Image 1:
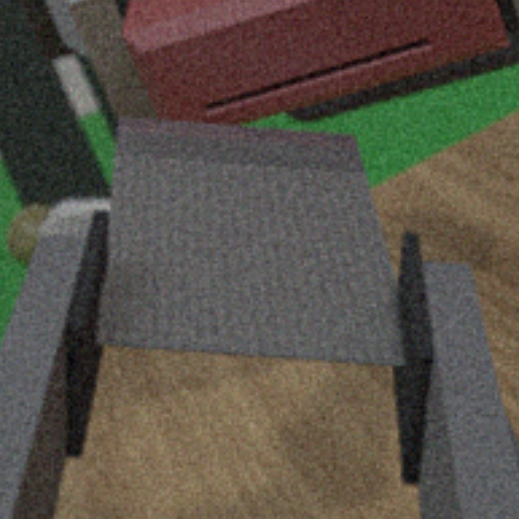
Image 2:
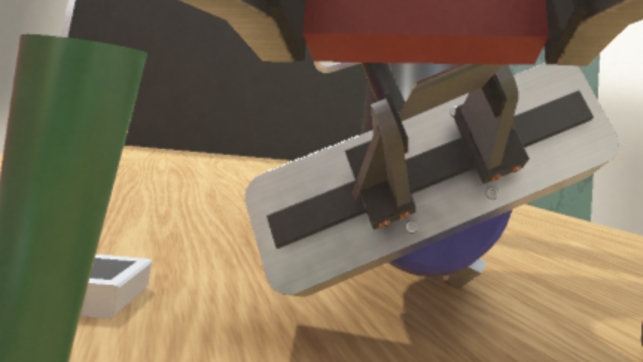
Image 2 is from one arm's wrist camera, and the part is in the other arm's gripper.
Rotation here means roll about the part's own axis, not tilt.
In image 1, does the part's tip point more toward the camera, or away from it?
away
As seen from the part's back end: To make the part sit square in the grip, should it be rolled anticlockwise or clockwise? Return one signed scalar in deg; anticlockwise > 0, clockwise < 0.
3
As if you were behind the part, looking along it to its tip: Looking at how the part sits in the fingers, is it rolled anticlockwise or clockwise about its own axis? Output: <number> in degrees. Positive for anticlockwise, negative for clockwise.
-3
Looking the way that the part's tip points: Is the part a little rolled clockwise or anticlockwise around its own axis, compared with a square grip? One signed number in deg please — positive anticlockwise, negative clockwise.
-3
